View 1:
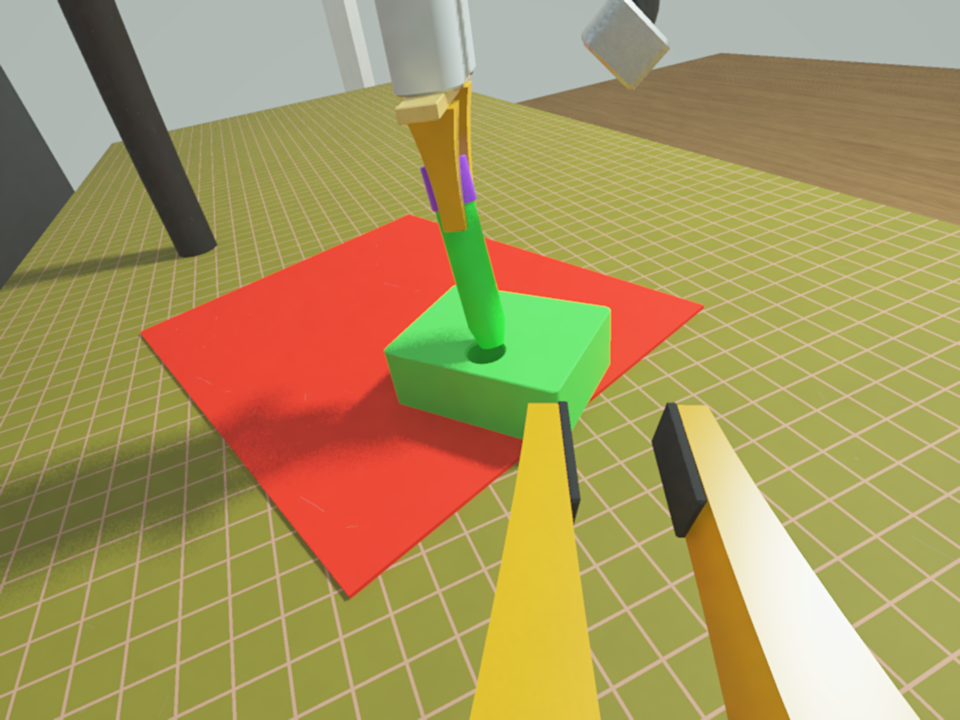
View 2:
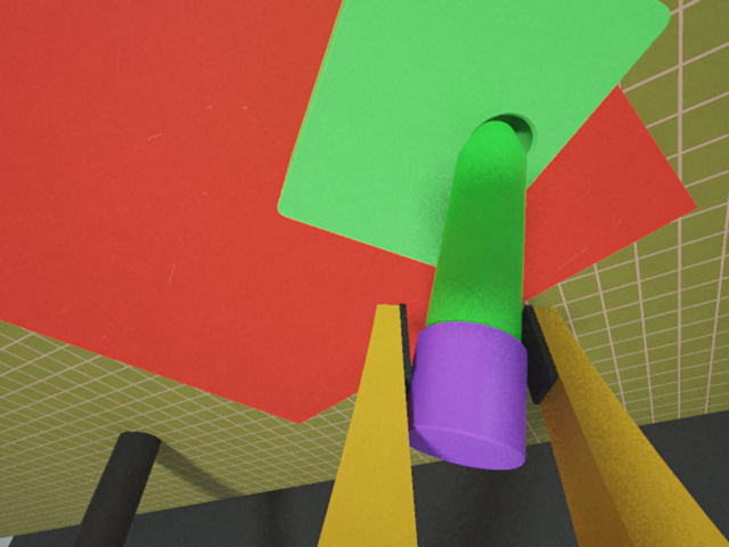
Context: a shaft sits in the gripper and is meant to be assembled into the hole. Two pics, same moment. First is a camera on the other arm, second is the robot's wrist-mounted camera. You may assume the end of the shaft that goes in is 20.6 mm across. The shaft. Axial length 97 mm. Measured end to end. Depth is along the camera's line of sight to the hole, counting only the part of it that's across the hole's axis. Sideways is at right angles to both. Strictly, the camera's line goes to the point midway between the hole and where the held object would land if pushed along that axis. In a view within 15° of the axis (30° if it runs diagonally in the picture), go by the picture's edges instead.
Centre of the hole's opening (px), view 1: (485, 351)
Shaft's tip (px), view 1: (492, 343)
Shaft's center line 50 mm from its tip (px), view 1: (468, 254)
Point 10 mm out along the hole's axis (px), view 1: (482, 336)
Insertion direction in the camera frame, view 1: [0.14, 0.80, 0.58]
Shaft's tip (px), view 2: (493, 139)
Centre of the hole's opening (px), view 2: (501, 147)
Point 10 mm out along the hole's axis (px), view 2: (508, 162)
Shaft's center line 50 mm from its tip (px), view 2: (479, 258)
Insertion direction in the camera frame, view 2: [0.01, -0.72, 0.70]
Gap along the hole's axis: 2.0 mm
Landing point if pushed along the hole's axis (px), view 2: (492, 136)
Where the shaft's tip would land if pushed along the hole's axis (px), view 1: (492, 346)

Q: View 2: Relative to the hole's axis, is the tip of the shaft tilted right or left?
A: Right

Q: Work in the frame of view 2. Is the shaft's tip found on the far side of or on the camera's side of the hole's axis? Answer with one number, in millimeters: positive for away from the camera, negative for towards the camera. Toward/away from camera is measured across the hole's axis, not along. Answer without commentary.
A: -5.3
